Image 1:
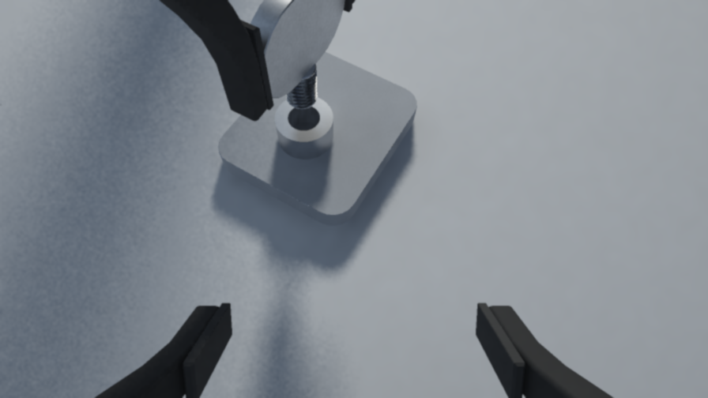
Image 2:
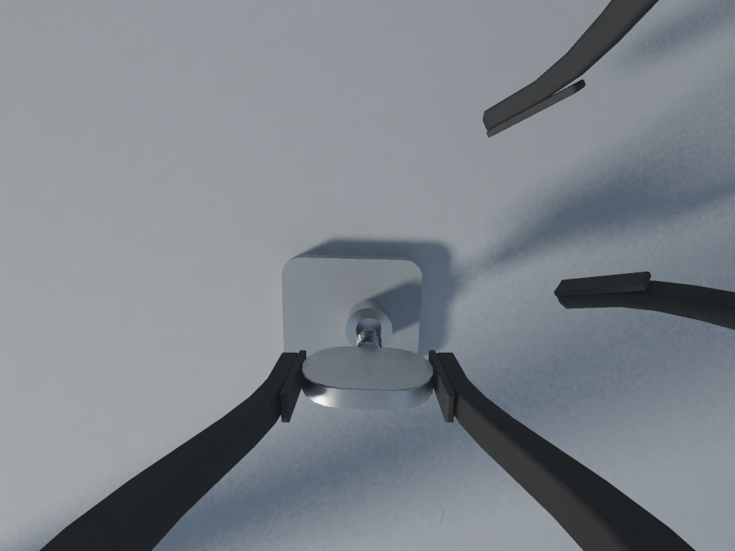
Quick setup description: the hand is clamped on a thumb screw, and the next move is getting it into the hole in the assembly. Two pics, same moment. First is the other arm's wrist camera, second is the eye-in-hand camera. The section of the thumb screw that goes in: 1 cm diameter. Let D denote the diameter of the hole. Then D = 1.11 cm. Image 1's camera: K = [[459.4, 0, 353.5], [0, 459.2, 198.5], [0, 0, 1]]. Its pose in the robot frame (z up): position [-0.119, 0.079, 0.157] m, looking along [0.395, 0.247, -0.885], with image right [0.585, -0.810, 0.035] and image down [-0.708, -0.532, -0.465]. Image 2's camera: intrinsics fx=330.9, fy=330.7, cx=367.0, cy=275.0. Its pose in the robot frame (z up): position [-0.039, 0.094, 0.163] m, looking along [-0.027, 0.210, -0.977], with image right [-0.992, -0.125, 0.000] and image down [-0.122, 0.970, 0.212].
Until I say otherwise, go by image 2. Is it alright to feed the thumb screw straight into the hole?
Yes. It's lined up and straight, so guide it straight in.
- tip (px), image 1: [301, 98]
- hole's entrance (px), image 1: [304, 117]
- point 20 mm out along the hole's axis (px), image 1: [299, 76]
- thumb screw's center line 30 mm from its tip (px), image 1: [297, 23]
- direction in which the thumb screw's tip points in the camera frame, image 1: [-0.07, 0.47, 0.88]
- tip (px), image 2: [369, 340]
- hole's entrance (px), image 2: [368, 330]
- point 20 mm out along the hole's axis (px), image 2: [369, 350]
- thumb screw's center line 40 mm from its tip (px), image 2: [366, 395]
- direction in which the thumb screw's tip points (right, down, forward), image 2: [0.02, -0.19, 0.98]
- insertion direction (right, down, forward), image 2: [0.00, -0.21, 0.98]
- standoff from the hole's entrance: 10.3 mm
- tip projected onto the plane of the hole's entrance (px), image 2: [369, 330]
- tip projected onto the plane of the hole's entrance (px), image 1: [303, 117]
